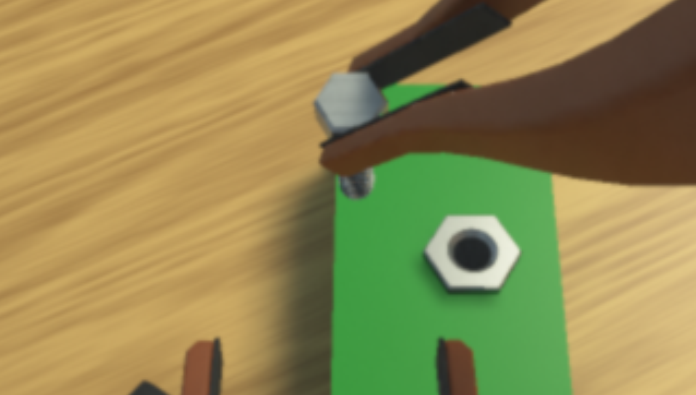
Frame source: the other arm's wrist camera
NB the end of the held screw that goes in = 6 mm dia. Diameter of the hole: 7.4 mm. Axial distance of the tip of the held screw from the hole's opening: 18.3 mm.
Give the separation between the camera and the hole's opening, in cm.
19.0 cm
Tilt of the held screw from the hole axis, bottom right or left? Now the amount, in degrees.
Right, 1°
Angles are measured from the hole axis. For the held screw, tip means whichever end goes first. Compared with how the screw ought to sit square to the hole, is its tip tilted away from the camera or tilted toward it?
Away from the camera
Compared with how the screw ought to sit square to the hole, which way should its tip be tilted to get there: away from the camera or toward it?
Toward it
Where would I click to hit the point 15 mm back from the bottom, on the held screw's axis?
(353, 145)
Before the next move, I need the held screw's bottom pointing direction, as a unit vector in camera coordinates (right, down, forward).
[0.05, 0.29, 0.96]
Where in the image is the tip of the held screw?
(356, 184)
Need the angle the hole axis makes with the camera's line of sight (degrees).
31°
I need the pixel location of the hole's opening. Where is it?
(472, 250)
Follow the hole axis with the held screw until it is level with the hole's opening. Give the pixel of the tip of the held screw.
(355, 240)
